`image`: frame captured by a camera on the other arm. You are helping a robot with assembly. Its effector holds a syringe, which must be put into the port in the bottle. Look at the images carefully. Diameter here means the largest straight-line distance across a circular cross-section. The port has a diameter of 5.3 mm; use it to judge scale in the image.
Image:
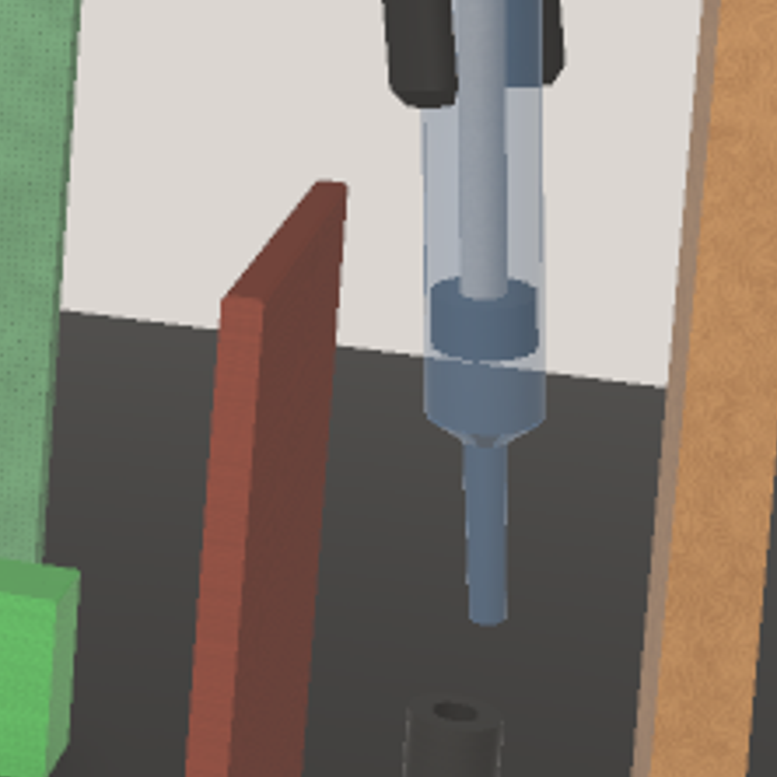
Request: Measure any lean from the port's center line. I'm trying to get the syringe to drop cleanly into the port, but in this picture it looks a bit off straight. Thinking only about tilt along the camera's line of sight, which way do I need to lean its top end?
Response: Away from the camera
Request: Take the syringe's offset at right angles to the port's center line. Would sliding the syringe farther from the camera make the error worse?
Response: Yes
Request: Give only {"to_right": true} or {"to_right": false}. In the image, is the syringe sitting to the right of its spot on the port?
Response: {"to_right": true}
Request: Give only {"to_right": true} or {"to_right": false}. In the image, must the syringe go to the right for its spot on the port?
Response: {"to_right": false}
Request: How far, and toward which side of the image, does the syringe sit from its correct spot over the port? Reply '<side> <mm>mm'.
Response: right 2.5mm
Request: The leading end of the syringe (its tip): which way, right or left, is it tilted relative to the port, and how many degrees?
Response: Right, 5°
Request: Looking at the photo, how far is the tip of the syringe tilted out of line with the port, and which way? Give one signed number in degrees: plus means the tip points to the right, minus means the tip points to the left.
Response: 5°
